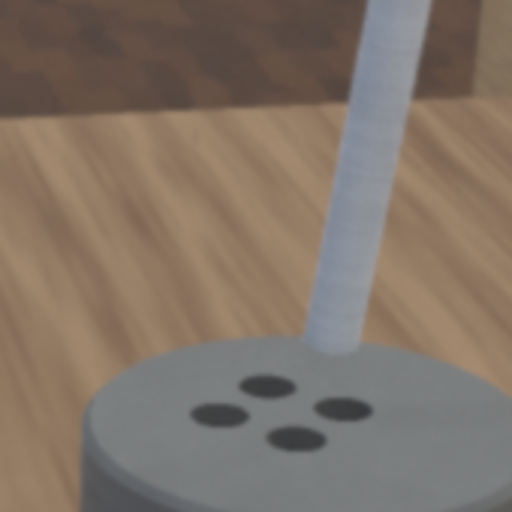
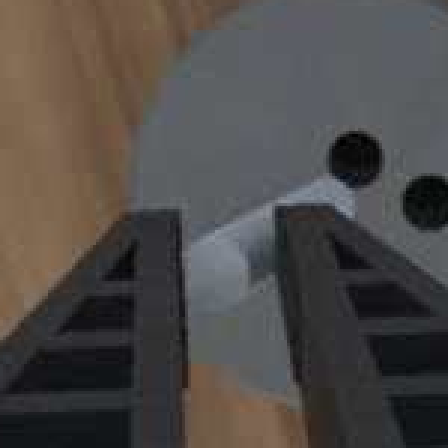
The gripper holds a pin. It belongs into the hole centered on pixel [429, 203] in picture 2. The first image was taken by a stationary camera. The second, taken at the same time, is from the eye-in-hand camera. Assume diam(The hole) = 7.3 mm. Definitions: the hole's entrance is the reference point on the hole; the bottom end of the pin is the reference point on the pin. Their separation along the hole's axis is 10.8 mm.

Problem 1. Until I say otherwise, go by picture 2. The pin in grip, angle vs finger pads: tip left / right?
right
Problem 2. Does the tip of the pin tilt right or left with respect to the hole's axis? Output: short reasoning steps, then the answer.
Tip at (327,204)
50 mm back along its center line: (256,247)
If it were straight, that would be at (312,258)
The difference has a component of 55.8 px left
At about 10.03 px/mm, that's 55.8 / 10.03 = 5.6 mm
Its tail end leans asin(5.6 / 50) = 6° that way, so its tip points right
Final answer: right
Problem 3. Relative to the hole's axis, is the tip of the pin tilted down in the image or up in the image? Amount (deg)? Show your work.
Tip at (327,204)
50 mm back along its center line: (256,247)
If it were straight, that would be at (312,258)
The difference has a component of 9.7 px up in the image
At about 10.0 px/mm, that's 9.7 / 10.0 = 1.0 mm
Its tail end leans asin(1.0 / 50) = 1° that way, so its tip points down in the image
Final answer: 1 degree down
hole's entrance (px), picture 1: (219,415)
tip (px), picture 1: (330,342)
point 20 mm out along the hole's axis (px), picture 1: (228,260)
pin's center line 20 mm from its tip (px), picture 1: (362,183)
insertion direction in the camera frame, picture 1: [0.00, 0.87, 0.49]
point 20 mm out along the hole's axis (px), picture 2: (432,221)
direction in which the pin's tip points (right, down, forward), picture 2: [0.18, -0.20, 0.96]
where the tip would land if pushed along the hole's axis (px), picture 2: (330,195)
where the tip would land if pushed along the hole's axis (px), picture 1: (324,425)
